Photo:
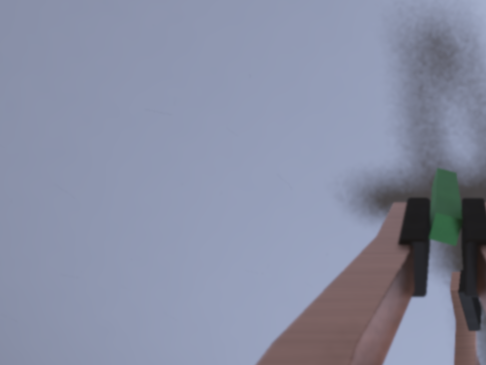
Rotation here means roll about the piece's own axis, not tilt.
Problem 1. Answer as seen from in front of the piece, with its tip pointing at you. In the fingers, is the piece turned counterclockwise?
yes

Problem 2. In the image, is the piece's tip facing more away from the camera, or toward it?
away
